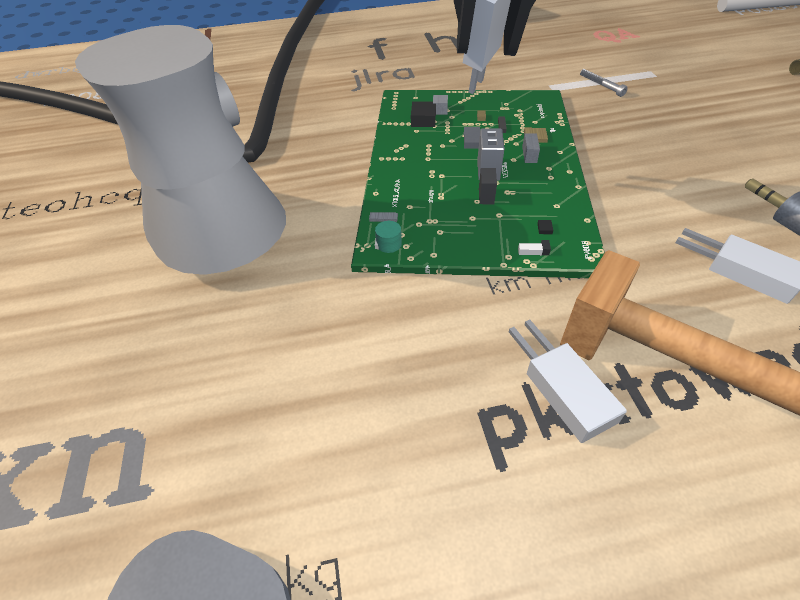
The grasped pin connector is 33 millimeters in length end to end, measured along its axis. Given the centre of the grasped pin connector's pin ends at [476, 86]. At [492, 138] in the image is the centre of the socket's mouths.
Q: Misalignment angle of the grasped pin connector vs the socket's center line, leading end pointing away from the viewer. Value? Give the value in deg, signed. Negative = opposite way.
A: +19
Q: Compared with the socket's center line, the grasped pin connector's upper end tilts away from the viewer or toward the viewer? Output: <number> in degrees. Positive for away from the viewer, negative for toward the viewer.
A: -19
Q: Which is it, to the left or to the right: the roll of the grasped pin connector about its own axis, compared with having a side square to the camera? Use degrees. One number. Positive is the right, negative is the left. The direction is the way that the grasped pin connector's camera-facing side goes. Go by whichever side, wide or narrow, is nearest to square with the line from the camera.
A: -21
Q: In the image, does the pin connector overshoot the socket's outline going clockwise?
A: Yes.
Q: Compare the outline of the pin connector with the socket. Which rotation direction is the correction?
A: Counterclockwise
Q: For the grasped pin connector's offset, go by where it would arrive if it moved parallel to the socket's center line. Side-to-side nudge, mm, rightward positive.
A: 6.8 mm
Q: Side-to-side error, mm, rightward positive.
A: -6.8 mm
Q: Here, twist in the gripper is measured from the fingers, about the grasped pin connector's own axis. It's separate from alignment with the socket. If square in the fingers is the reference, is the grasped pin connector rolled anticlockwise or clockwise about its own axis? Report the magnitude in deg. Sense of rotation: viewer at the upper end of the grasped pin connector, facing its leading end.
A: 29 degrees clockwise
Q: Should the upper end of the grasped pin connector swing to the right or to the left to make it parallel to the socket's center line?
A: Left
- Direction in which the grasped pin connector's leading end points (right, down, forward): [0.01, 0.34, 0.94]
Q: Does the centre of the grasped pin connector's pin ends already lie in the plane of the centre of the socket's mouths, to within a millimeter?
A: No
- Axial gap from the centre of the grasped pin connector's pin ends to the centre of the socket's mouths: 18.4 mm
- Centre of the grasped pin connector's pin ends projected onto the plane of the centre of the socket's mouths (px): [471, 140]
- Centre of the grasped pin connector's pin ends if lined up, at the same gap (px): [498, 83]
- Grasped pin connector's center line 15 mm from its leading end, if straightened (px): [480, 34]
